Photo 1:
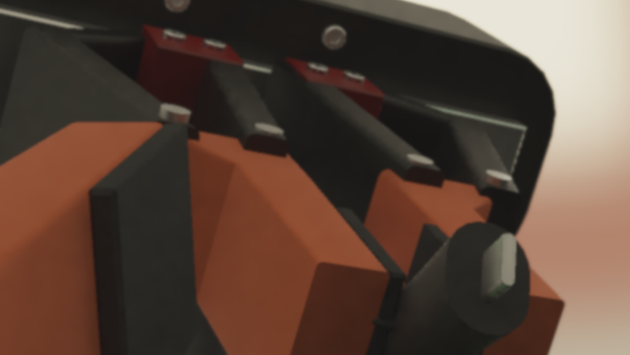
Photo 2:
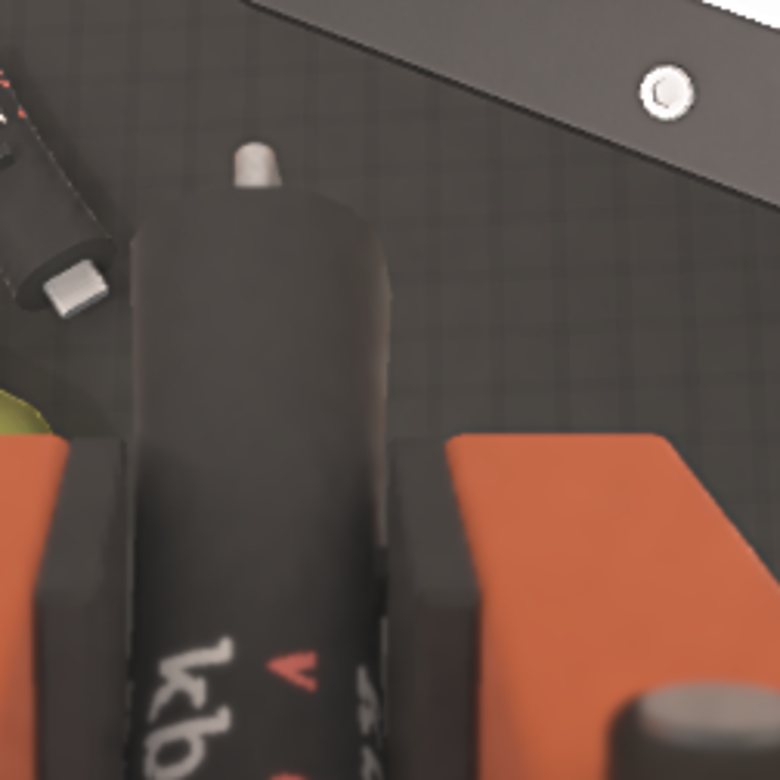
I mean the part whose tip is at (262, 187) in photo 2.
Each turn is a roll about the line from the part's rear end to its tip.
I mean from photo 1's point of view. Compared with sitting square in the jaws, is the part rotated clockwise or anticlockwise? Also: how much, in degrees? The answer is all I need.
clockwise, 7.8°
